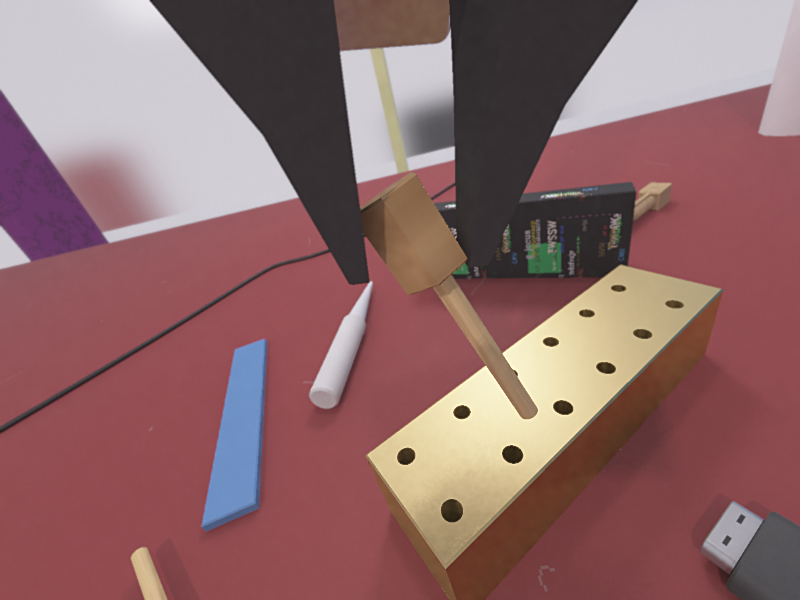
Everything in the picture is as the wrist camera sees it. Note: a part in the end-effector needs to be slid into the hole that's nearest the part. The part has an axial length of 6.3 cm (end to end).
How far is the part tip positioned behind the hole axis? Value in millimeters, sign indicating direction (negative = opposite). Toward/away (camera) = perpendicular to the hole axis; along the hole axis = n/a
2
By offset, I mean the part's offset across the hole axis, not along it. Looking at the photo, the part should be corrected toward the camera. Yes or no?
Yes
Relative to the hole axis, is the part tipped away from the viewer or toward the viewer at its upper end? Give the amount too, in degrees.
3 degrees away
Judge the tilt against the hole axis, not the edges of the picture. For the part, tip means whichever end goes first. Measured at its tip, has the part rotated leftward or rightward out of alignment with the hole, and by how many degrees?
Rightward, 22°
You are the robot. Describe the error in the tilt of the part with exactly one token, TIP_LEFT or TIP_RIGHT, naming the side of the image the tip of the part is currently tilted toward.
TIP_RIGHT
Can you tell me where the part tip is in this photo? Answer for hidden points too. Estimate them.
(529, 413)
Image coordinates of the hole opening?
(512, 454)
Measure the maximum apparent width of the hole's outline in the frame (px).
22
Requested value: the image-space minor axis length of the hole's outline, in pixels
18
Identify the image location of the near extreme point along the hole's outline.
(513, 463)
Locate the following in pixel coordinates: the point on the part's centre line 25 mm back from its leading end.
(480, 339)
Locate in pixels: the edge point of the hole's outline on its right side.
(523, 454)
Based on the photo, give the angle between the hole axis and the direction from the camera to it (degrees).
33
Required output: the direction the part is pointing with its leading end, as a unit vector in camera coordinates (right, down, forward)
[0.56, 0.77, 0.31]
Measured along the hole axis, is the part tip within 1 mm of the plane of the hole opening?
no
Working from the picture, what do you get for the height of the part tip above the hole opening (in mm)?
15
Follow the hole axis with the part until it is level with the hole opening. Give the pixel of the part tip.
(531, 449)
